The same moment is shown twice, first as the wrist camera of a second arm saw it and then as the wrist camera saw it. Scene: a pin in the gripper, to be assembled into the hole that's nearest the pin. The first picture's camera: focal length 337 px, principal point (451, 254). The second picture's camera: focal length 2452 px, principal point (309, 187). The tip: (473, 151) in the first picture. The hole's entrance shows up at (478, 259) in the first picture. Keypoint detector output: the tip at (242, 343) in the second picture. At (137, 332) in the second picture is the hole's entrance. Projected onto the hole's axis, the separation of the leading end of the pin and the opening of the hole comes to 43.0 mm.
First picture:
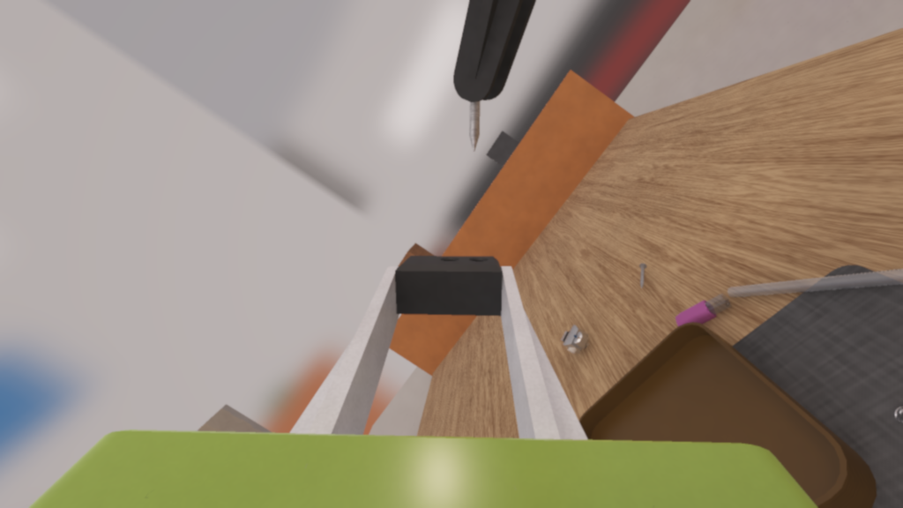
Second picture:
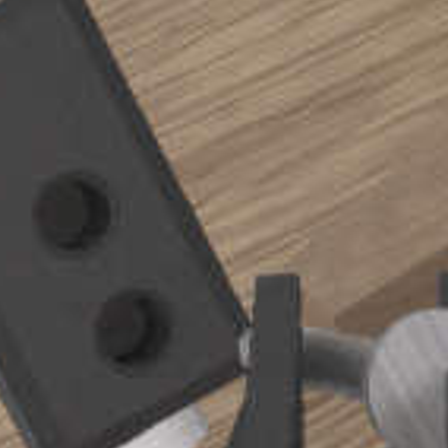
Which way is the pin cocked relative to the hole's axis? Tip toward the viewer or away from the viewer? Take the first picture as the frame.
Toward
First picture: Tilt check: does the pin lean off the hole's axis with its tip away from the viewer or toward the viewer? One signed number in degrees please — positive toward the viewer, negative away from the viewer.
4
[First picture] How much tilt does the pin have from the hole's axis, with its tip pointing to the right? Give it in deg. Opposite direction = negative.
-1
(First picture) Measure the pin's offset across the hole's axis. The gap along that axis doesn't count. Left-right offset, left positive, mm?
2.2 mm
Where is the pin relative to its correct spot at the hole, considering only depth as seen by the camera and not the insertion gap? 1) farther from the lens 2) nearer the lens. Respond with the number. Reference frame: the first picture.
1
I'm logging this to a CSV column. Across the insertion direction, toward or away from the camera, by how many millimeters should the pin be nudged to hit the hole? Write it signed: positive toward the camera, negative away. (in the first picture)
1.0
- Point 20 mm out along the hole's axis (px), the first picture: (479, 210)
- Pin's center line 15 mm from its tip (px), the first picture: (474, 111)
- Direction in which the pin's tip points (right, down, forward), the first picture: [-0.02, 0.99, 0.10]
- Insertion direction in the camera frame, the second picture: [-0.25, -0.02, 0.97]
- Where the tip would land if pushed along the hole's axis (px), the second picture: (136, 305)
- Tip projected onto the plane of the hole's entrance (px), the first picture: (473, 259)
